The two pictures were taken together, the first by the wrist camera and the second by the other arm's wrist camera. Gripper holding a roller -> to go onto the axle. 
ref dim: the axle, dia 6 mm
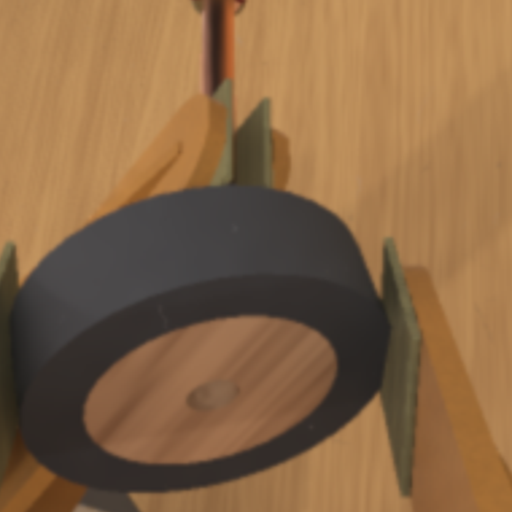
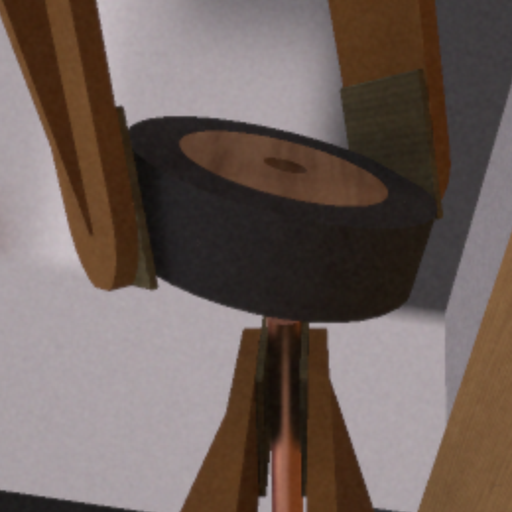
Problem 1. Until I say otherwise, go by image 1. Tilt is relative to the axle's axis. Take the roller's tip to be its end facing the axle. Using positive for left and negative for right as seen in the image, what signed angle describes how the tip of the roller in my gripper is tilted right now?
13.3°

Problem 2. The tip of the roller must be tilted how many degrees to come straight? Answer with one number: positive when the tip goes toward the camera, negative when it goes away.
-5.7°

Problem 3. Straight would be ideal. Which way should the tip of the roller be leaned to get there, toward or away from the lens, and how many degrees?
Away from the lens, 5.7°
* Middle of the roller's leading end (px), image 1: [189, 304]
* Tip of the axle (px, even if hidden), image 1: [216, 239]
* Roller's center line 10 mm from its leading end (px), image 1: [205, 364]
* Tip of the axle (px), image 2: [284, 316]
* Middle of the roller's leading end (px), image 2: [264, 251]
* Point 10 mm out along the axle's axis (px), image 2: [283, 262]
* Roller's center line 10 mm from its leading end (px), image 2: [278, 194]
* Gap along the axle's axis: 12.7 mm
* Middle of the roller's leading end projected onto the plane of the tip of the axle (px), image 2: [265, 321]
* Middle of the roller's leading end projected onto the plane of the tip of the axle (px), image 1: [191, 239]
